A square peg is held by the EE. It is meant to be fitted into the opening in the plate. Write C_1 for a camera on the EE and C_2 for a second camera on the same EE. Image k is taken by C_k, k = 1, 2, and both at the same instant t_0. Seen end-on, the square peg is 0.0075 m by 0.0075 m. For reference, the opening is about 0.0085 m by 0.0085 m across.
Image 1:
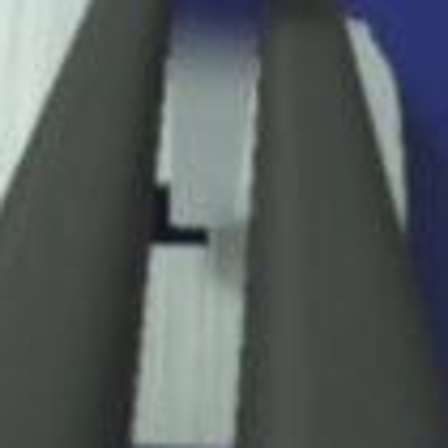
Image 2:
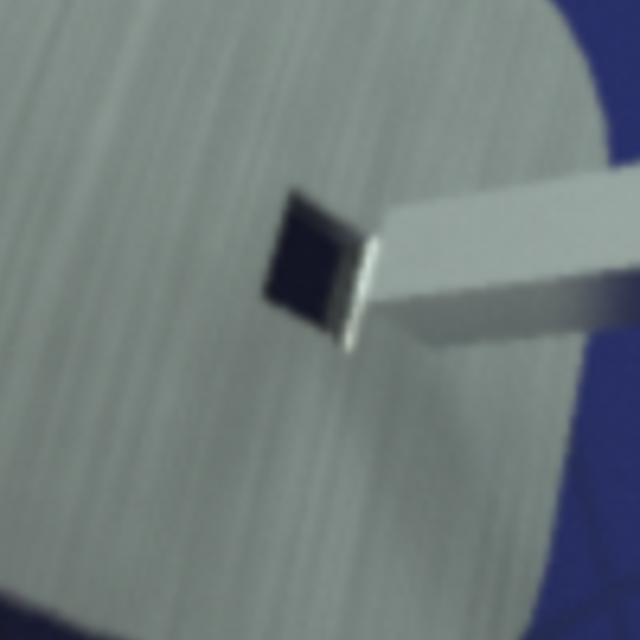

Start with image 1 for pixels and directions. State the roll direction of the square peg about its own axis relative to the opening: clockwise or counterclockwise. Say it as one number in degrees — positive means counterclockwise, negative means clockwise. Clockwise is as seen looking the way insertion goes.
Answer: -3
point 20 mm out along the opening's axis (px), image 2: (516, 238)
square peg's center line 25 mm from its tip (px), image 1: (209, 121)
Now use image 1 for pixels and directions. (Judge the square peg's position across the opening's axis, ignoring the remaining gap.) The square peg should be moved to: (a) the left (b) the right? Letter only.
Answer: a
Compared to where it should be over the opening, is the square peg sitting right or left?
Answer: right
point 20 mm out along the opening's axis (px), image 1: (179, 159)
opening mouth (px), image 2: (320, 267)
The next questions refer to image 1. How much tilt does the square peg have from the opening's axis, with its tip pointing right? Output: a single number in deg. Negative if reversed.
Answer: 0
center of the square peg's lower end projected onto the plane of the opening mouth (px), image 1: (201, 215)
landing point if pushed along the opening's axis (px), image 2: (348, 287)
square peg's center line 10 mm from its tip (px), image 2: (510, 265)
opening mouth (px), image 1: (177, 213)
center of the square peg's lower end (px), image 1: (203, 199)
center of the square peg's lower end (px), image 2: (410, 279)
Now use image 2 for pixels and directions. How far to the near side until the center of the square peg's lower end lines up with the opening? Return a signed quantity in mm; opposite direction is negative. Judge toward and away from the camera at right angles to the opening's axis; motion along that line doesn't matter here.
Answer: 2.6
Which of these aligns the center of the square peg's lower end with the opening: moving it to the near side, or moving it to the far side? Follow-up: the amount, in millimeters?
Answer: 2.6 mm to the near side
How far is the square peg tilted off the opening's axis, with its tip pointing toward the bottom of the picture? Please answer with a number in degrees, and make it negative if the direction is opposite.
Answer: 0
